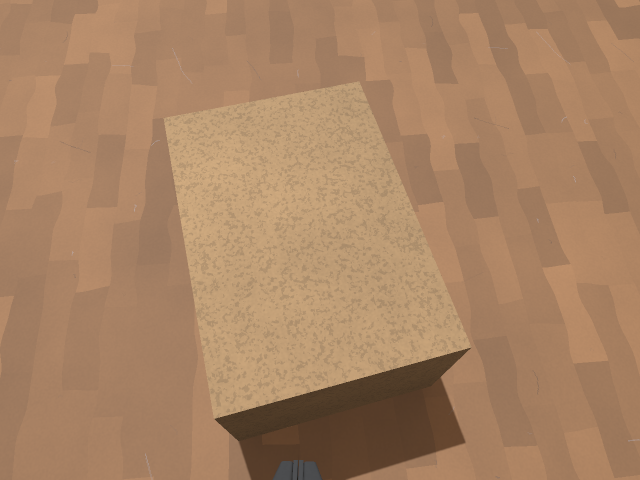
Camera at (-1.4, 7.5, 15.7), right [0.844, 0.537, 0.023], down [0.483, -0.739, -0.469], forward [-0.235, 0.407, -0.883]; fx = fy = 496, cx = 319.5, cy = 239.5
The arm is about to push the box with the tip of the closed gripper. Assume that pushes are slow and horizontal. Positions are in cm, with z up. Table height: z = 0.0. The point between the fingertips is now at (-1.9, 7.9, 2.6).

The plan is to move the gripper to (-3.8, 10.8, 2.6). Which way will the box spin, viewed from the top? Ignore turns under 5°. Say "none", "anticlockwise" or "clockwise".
none

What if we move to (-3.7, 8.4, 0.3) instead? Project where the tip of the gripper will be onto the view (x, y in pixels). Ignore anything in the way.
(256, 427)

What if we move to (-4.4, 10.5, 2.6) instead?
(273, 330)

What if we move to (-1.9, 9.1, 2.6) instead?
(325, 429)

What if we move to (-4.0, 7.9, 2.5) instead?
(227, 423)

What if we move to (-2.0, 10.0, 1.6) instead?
(335, 401)

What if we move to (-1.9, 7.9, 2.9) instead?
(298, 473)
